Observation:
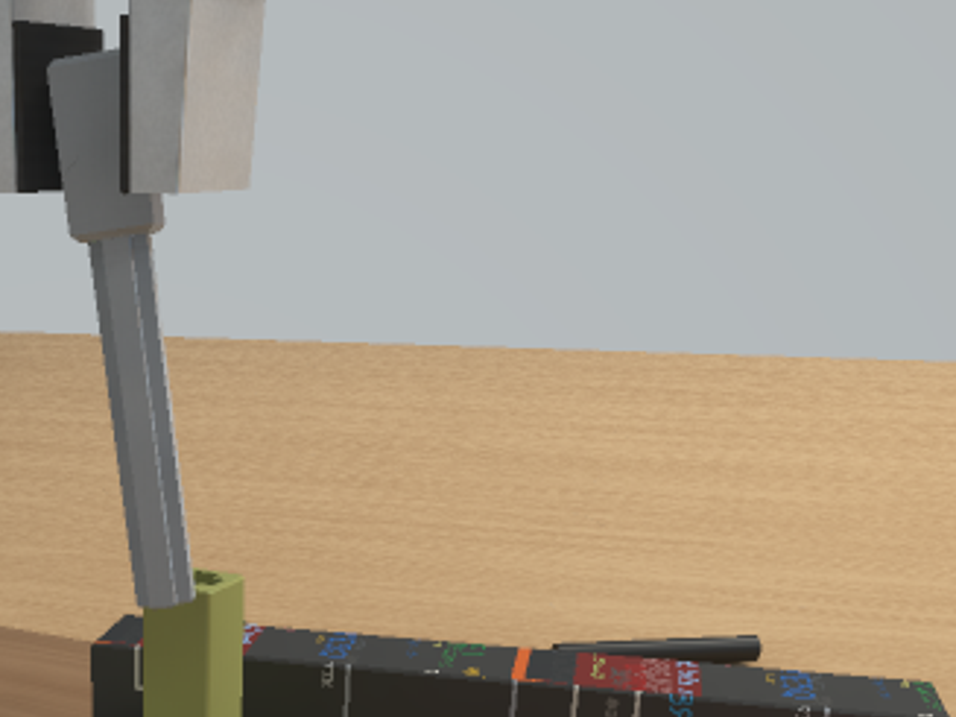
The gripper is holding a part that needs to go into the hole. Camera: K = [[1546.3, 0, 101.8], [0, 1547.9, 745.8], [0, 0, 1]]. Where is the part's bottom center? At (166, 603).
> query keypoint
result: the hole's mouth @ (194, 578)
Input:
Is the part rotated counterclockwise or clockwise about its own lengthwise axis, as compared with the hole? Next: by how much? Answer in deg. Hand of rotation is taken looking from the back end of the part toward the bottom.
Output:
counterclockwise, 23.0°

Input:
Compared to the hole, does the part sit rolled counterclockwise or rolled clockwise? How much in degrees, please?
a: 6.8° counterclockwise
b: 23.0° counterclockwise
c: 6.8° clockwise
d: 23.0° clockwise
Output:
b

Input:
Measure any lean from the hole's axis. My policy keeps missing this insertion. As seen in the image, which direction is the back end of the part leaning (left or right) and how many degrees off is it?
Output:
Left, 7.6 degrees

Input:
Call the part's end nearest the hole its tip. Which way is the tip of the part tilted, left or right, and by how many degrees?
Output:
Right, 7.6 degrees

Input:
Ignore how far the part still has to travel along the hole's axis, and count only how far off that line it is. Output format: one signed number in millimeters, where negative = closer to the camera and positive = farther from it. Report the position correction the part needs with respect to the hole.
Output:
18.8

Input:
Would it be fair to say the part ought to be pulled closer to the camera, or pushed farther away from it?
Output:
pushed

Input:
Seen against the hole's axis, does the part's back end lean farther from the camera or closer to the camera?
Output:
farther
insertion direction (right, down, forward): [0.01, 0.93, 0.36]
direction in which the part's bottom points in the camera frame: [0.14, 0.95, 0.28]
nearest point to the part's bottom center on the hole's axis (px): (194, 571)
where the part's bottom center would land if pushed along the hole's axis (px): (166, 610)
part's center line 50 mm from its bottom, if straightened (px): (168, 261)
